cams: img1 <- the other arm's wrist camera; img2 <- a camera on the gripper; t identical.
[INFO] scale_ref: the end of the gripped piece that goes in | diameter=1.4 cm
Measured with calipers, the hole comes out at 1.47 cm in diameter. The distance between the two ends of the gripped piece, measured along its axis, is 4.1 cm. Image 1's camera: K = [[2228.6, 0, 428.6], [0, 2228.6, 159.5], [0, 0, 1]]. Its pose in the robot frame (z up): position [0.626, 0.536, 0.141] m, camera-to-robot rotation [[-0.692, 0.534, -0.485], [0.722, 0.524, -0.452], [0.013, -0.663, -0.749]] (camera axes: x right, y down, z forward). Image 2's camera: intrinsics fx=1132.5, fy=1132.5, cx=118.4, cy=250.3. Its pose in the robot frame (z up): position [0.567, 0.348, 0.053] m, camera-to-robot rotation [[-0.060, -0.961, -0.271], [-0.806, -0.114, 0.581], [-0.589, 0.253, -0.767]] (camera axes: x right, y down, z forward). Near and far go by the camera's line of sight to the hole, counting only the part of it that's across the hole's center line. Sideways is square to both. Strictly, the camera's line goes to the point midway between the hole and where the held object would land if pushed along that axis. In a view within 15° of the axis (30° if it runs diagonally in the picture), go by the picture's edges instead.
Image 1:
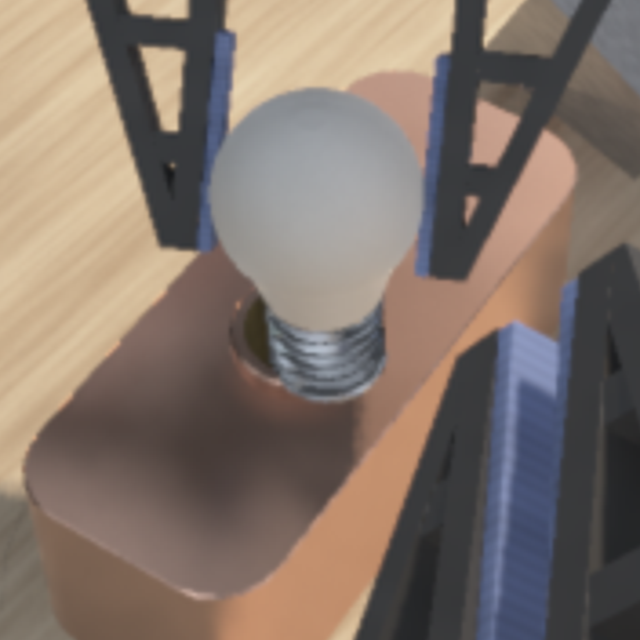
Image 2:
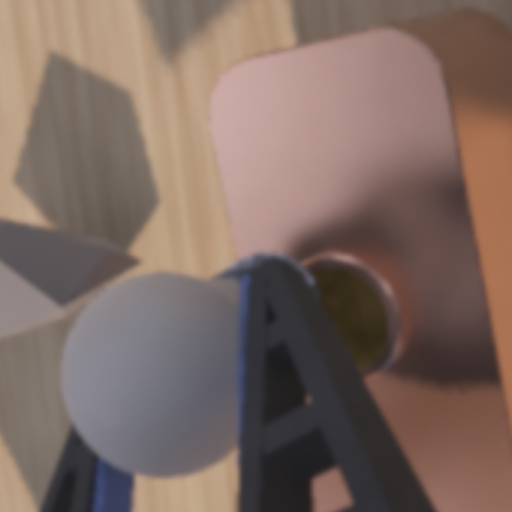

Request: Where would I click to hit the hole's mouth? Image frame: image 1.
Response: (302, 326)

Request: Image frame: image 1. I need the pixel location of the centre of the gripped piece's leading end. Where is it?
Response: (329, 360)

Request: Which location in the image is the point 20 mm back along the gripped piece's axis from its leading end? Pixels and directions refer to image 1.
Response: (321, 249)

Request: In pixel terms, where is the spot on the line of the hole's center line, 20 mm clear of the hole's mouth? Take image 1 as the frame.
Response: (297, 222)

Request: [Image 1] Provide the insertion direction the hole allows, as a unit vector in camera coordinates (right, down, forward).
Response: [-0.01, 0.66, 0.75]

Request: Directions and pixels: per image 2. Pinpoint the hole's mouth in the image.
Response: (337, 319)

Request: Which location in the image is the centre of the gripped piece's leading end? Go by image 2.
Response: (274, 297)

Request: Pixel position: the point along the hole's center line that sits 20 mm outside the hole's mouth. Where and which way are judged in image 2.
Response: (264, 369)

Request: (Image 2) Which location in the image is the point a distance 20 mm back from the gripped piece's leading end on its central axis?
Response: (202, 347)

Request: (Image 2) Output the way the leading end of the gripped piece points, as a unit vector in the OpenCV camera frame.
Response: [0.55, -0.27, 0.79]

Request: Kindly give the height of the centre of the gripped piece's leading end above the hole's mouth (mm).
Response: 3

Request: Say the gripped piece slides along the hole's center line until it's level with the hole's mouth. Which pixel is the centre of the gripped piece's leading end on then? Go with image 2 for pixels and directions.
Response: (286, 291)

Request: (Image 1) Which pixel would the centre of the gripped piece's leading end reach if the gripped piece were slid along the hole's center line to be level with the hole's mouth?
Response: (329, 375)

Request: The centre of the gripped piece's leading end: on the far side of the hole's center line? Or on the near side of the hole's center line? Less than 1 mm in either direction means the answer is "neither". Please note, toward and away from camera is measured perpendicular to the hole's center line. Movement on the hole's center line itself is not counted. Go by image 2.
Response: Far side

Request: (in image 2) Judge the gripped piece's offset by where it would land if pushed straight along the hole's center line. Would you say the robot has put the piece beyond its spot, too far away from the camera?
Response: Yes

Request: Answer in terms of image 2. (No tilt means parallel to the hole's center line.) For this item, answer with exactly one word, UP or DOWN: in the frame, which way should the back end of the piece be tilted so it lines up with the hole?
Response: UP

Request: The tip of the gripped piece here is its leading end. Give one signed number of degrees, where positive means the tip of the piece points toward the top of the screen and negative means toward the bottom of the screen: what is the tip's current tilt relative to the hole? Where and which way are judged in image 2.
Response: 2

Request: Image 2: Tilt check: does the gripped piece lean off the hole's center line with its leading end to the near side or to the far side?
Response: Far side

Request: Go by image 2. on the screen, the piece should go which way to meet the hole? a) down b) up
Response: a

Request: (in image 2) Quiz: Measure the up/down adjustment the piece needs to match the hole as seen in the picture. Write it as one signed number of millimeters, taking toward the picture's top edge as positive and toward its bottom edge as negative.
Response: -7 mm
